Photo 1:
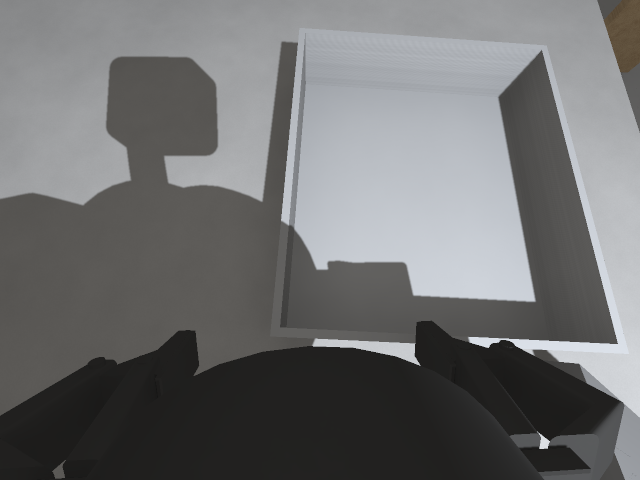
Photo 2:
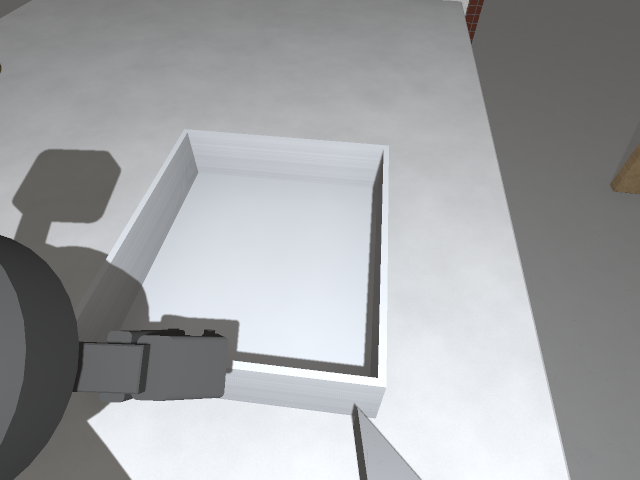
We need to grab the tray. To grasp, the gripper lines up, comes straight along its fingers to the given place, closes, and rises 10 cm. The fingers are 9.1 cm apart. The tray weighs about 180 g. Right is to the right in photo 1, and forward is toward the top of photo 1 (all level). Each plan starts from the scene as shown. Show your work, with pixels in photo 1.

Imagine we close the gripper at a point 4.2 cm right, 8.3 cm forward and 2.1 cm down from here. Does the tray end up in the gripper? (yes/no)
Open fingertips: (303, 192) and (458, 189)
Their height above the table: 2.8 cm
Way in: a finger hits the tray at (289, 209).
Answer: no

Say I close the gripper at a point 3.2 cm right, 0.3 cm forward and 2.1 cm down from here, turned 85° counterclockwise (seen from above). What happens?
Open fingertips: (375, 443) and (373, 248)
Their height above the table: 2.8 cm
Way in: clear.
The fingers overlap it by 2.1 cm from their tips.
Width at the pads: 0.3 cm
Once gripped, the pads press on it head-on.
Weight: about 180 g
Center of mass: (416, 188)
The pads can hold that.
Answer: It's held firmly, and lifts cleanly.

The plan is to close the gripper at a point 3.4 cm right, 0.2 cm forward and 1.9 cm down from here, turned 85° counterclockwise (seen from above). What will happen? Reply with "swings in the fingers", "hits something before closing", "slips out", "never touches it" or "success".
Open fingertips: (379, 446) and (376, 248)
Their height above the table: 3.0 cm
Way in: clear.
The fingers overlap it by 1.9 cm from their tips.
Width at the pads: 0.3 cm
Once gripped, the pads press on it head-on.
Weight: about 180 g
Center of mass: (416, 188)
The pads can hold that.
Answer: success

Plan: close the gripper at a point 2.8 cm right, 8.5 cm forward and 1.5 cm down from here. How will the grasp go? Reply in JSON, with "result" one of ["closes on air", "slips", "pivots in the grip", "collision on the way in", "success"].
Open fingertips: (279, 183) and (440, 180)
Their height above the table: 3.4 cm
Way in: clear.
The fingers overlap it by 1.3 cm from their tips.
Width at the pads: 0.3 cm
Once gripped, the pads press on it head-on.
Weight: about 180 g
Center of mass: (416, 188)
The pads can hold that.
Answer: {"result": "success"}

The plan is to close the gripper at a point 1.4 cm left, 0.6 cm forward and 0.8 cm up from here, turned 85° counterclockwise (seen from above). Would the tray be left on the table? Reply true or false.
Open fingertips: (262, 463) and (284, 221)
Their height above the table: 5.7 cm
Way in: clear.
Between the pads: nothing. They close 1.2 cm short of it.
Answer: true

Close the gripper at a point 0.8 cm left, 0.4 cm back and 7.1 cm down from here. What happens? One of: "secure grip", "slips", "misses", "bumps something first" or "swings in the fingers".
Open fingertips: (223, 350) and (366, 344)
Their height above the table: -2.1 cm
Way in: a finger hits the table at (380, 385).
Answer: bumps something first
